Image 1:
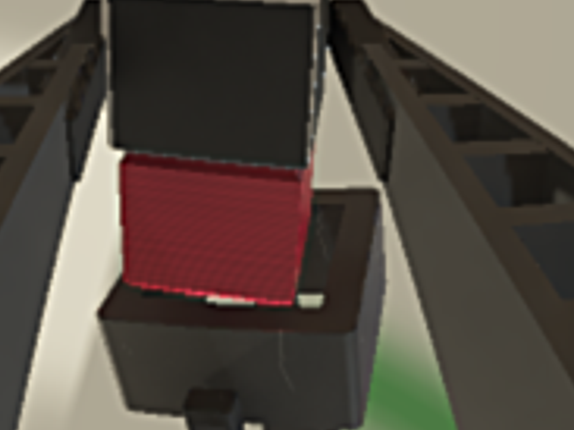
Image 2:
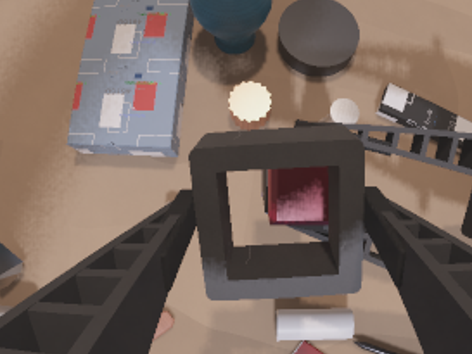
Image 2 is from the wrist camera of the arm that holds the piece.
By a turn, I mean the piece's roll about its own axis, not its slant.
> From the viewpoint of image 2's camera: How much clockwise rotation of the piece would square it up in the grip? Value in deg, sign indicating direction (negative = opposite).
+2
